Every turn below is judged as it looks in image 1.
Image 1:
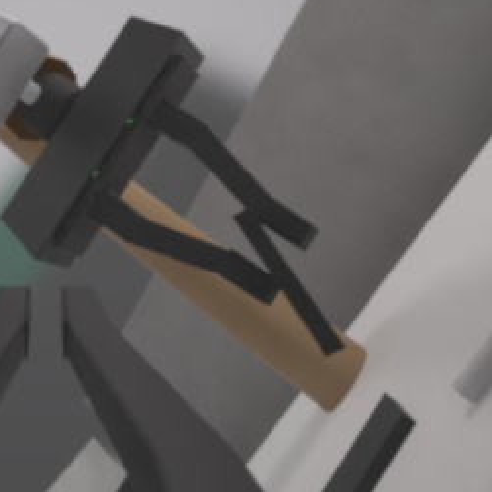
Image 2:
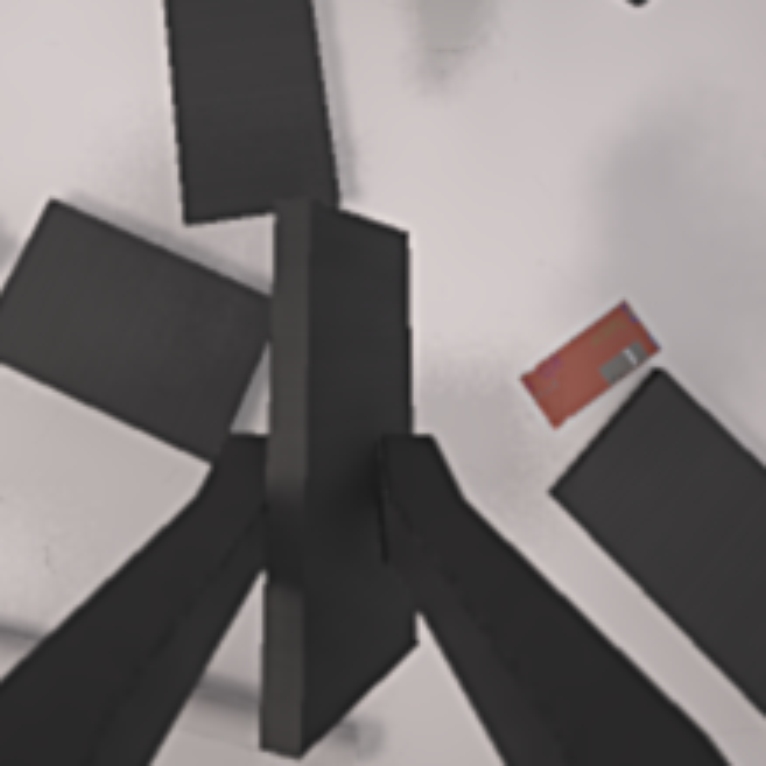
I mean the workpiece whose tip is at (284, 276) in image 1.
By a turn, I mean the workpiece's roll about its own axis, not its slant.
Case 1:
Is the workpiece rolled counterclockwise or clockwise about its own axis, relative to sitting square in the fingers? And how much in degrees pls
clockwise, 26°
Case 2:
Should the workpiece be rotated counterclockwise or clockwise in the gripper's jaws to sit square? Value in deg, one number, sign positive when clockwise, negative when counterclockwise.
-26
